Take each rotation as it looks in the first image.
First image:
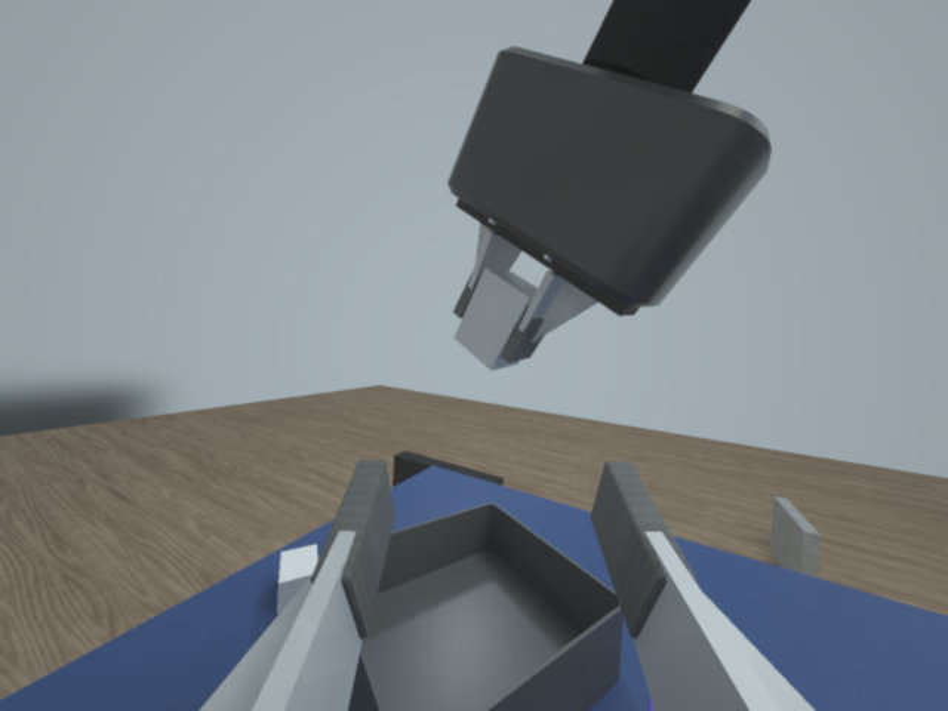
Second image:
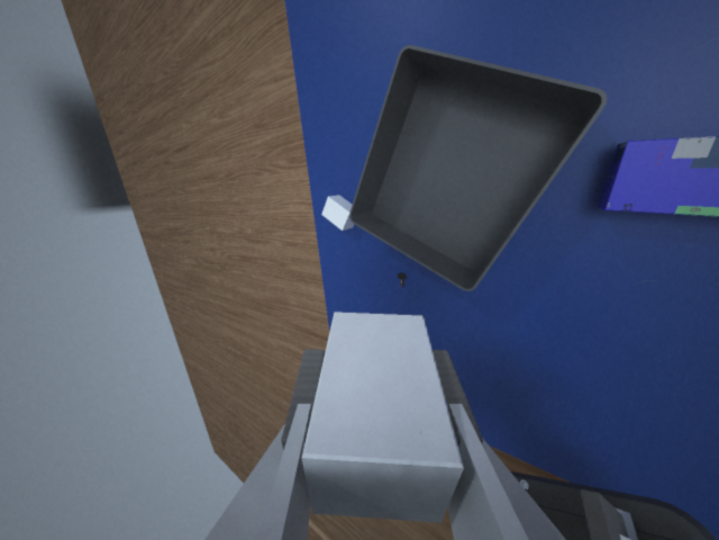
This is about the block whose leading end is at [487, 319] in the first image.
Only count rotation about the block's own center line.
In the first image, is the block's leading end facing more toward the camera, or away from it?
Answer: toward
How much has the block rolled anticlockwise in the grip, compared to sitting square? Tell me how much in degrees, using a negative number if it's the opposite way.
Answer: +3
